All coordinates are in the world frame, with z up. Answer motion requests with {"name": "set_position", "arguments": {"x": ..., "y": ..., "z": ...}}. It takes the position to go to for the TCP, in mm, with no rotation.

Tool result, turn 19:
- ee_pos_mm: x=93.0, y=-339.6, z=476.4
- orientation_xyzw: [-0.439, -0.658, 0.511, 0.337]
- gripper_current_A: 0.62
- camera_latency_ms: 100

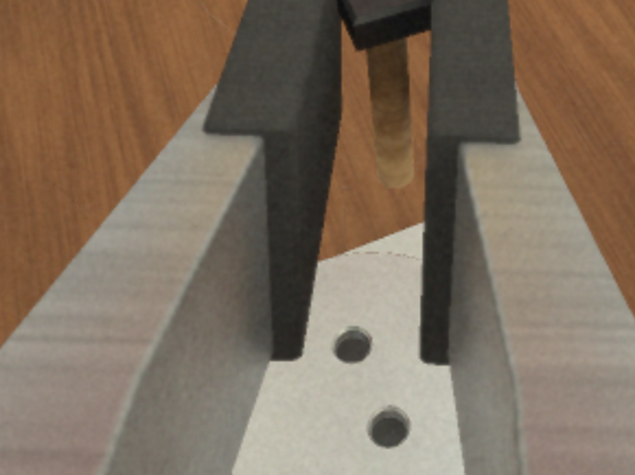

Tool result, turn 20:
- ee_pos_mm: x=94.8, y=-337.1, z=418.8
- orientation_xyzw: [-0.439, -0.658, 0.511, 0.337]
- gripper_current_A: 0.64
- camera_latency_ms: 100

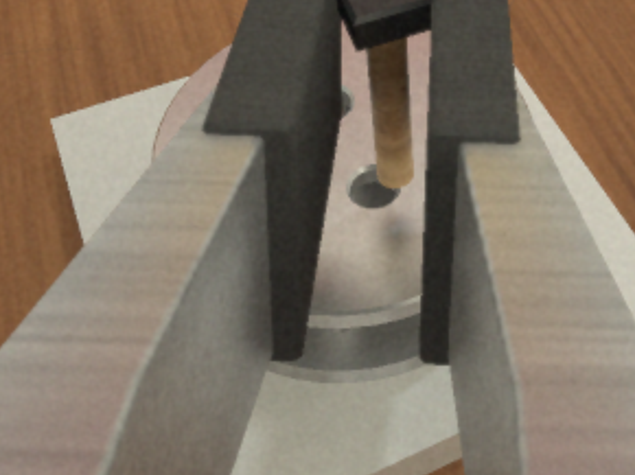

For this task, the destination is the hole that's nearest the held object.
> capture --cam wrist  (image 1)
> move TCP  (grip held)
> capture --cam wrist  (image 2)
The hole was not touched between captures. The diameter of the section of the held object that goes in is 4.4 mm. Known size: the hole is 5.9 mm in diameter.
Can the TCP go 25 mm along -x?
{"name": "set_position", "arguments": {"x": 69.8, "y": -337.1, "z": 418.8}}
